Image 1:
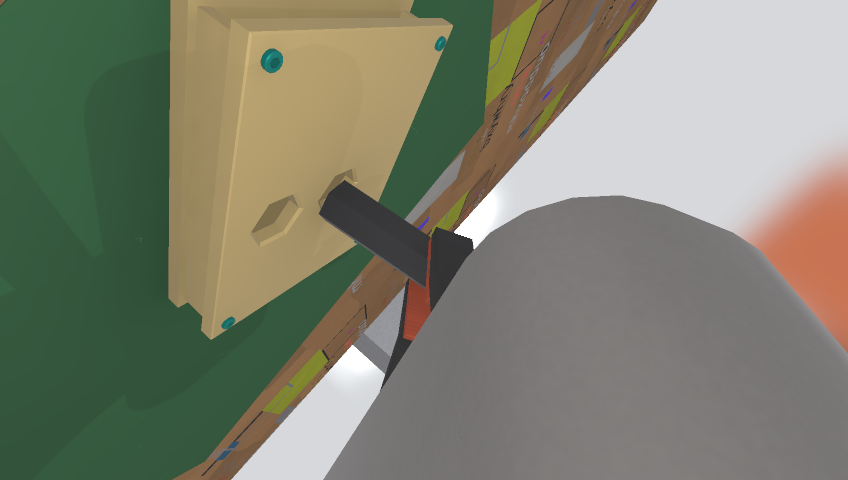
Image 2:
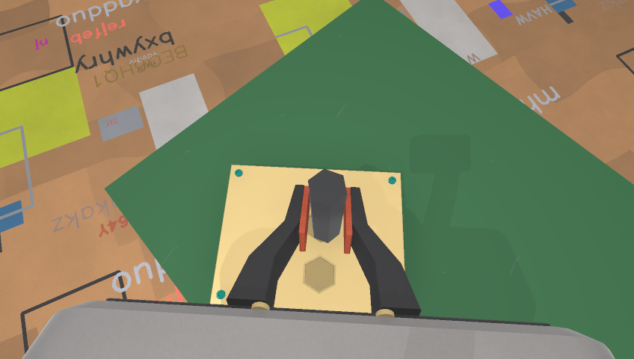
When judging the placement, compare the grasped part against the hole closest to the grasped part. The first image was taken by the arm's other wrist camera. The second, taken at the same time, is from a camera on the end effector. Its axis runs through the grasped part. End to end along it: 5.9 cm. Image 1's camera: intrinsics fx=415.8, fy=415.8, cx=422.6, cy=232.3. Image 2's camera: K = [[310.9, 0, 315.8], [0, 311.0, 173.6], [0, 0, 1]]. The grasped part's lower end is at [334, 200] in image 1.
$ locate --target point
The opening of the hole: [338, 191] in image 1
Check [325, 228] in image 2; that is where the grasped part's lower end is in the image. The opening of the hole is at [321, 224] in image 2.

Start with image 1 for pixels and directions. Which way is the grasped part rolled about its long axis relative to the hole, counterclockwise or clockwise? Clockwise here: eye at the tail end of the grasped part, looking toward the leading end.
counterclockwise

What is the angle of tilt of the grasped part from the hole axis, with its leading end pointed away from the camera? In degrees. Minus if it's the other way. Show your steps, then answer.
If it were straight, the grasped part would be seen about 66° from end-on
It's seen about 70° from end-on
Its tail end leans 70 - 66 = 4° farther from the camera, so its leading end points closer to the camera
Answer: -4

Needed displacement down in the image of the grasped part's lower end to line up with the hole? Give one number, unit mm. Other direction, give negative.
-3.4

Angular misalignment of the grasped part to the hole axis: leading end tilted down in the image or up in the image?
down
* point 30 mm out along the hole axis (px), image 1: [404, 244]
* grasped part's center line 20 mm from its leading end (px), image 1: [381, 232]
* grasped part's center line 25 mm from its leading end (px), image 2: [326, 214]
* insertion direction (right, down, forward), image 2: [0.00, 0.34, 0.94]
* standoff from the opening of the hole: 1.0 mm
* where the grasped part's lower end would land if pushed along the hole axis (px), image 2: [325, 229]
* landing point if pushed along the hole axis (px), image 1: [332, 198]
